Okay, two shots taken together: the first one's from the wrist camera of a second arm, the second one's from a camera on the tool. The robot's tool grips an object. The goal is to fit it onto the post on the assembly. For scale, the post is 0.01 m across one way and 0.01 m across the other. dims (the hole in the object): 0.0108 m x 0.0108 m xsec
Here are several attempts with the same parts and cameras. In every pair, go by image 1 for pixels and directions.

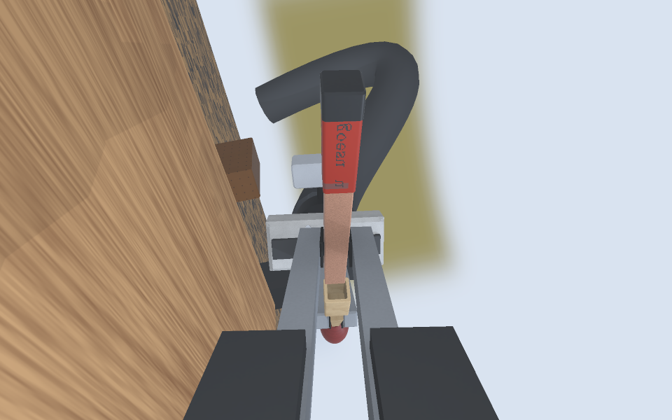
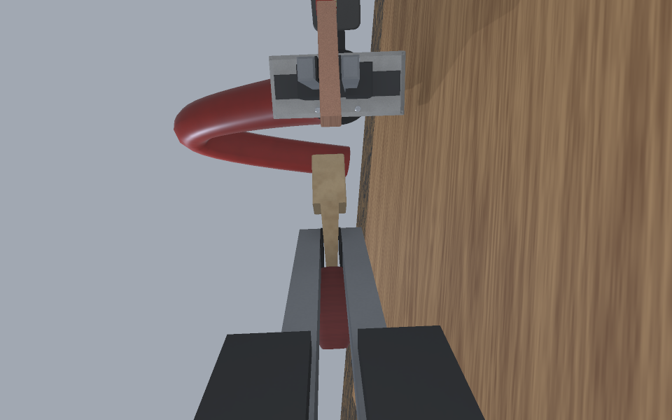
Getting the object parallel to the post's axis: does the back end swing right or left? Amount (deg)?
0 degrees

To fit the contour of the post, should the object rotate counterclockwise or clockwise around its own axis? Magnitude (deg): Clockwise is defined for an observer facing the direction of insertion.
0 degrees

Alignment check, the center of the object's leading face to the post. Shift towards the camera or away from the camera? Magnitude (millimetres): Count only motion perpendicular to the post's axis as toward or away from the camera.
towards, 2.1 mm

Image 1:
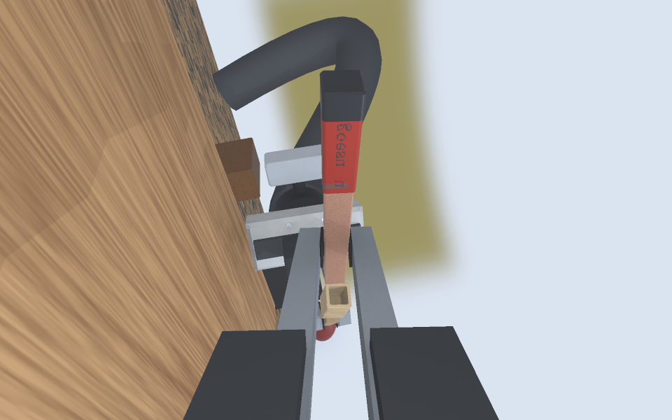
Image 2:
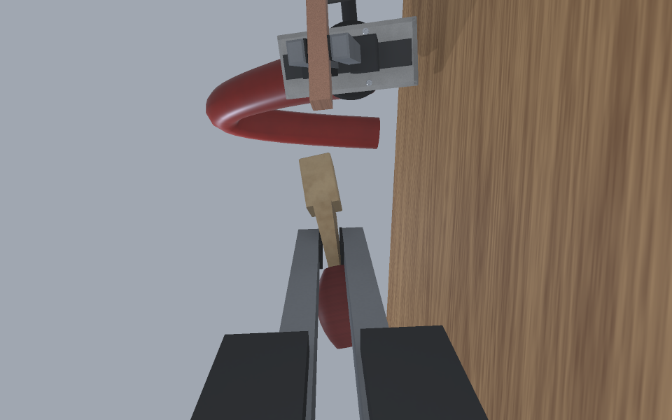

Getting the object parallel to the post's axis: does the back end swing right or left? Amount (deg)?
right, 9 degrees

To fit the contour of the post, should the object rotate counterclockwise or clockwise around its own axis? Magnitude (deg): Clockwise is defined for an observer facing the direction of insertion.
counterclockwise, 1 degree

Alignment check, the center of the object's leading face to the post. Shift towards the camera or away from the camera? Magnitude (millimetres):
towards, 2.7 mm

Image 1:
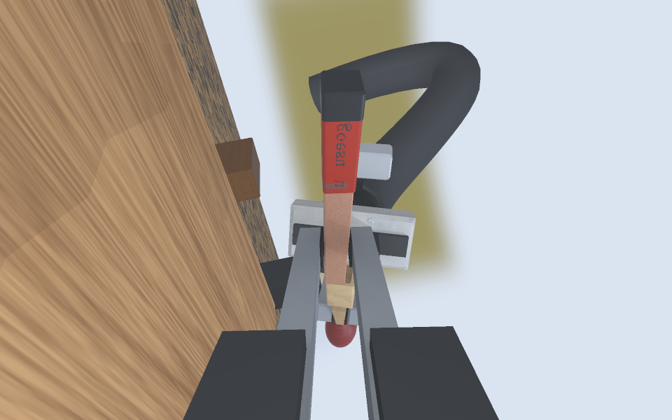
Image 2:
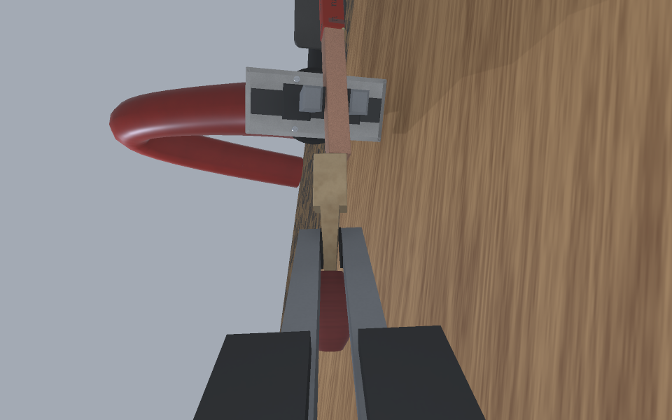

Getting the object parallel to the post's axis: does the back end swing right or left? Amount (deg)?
left, 2 degrees

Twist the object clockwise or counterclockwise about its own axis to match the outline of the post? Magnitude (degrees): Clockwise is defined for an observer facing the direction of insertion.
clockwise, 13 degrees

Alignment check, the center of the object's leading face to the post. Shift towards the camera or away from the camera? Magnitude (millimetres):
towards, 1.9 mm

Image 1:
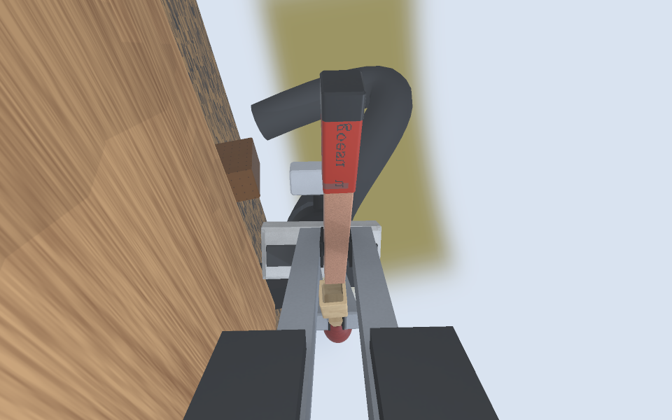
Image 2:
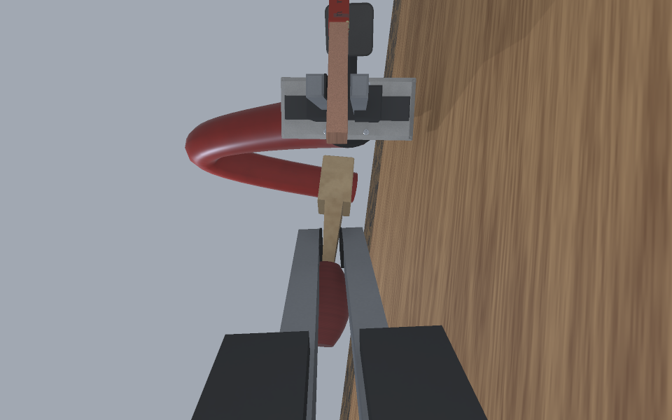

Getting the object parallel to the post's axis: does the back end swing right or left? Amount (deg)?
left, 4 degrees

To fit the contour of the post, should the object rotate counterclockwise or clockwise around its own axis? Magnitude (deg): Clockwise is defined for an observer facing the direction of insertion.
0 degrees

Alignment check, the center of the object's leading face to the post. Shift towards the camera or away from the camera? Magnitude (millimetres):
away, 3.7 mm

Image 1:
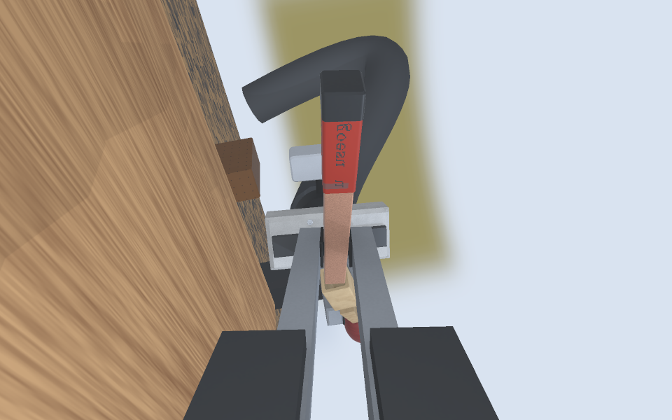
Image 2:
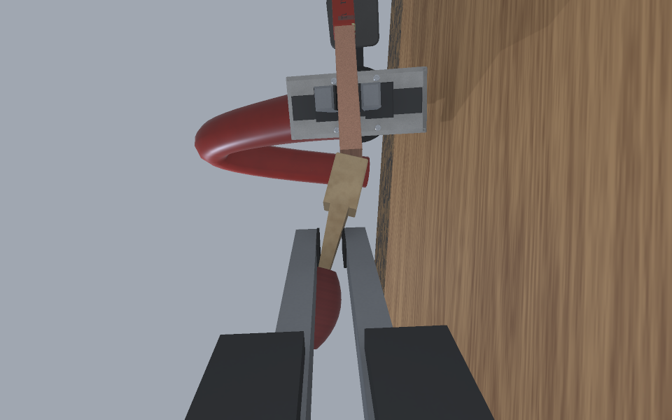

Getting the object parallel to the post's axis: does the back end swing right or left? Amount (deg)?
left, 16 degrees

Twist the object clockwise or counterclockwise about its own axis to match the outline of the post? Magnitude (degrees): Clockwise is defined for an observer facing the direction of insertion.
counterclockwise, 3 degrees

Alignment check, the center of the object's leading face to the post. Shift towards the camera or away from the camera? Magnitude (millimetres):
towards, 0.1 mm

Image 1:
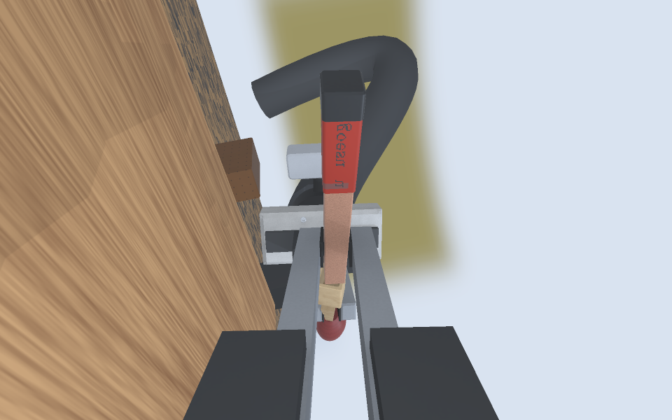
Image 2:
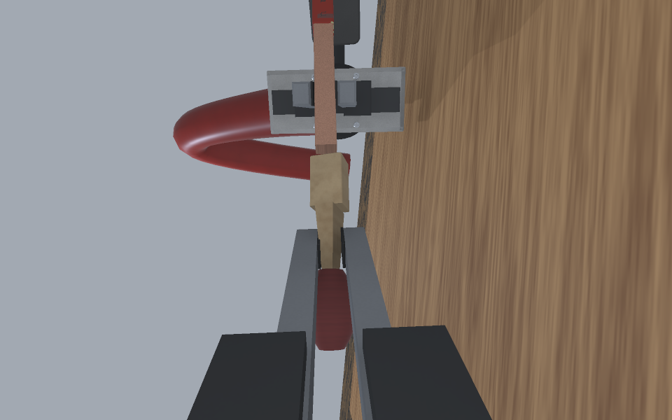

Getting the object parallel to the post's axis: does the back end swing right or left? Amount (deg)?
left, 1 degree

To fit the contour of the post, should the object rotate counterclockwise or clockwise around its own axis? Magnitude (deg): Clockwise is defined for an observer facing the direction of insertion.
clockwise, 15 degrees

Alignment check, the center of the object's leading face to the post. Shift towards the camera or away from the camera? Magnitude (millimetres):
towards, 2.9 mm
